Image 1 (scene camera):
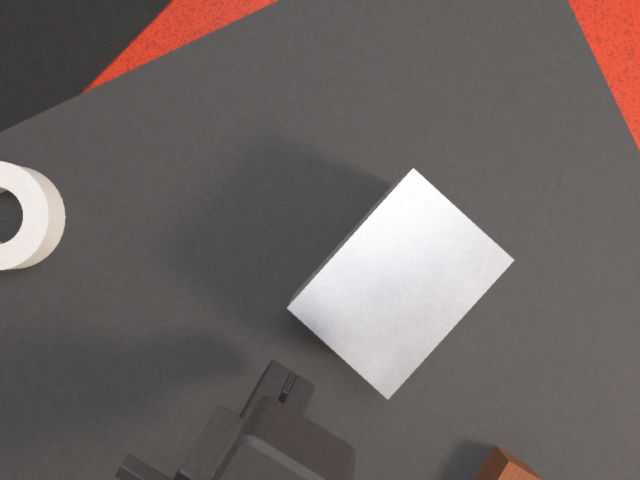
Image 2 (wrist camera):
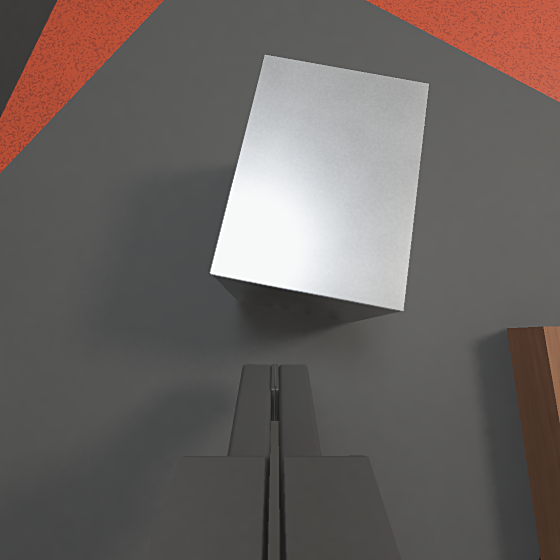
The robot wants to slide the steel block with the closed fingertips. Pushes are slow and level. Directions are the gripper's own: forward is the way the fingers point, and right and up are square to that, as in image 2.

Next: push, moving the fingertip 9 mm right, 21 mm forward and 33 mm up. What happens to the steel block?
It slides along with almost no turn.

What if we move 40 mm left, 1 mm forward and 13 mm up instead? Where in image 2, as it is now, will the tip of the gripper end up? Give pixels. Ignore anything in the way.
(174, 351)
